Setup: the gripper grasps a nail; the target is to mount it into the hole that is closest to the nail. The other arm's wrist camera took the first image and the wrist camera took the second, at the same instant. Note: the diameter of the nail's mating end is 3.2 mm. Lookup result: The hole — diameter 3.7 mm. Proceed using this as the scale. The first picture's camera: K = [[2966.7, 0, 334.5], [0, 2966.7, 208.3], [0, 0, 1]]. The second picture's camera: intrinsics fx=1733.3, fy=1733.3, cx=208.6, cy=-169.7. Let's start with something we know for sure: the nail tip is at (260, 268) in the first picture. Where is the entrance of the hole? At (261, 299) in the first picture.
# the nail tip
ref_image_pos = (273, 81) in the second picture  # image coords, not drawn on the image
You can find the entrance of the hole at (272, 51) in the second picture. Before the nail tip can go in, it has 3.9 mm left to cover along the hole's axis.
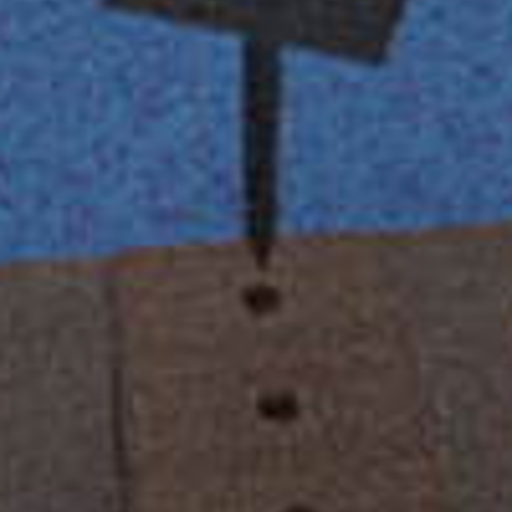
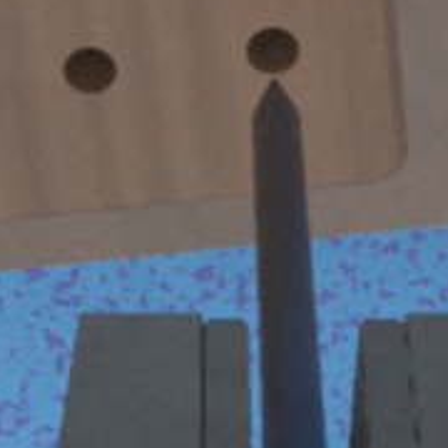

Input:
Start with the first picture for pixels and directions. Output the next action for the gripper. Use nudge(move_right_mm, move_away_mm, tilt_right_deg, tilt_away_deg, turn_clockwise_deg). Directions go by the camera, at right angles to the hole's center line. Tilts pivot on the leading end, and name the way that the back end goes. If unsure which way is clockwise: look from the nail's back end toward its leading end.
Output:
nudge(0.0, 0.1, 0, 0, 0)
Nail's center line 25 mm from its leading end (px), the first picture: (261, 52)
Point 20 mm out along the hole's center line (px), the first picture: (260, 131)
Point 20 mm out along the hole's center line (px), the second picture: (284, 230)
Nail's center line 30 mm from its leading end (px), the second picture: (291, 400)
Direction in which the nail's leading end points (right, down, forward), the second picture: [0.00, -0.40, 0.92]
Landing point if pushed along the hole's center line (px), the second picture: (271, 51)
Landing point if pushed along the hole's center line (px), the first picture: (260, 299)
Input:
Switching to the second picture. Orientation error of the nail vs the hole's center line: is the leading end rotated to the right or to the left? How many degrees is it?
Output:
0 deg
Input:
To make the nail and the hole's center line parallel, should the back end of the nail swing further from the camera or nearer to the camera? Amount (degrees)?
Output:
0 deg
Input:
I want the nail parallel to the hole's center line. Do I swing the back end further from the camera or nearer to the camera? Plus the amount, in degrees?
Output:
0 deg
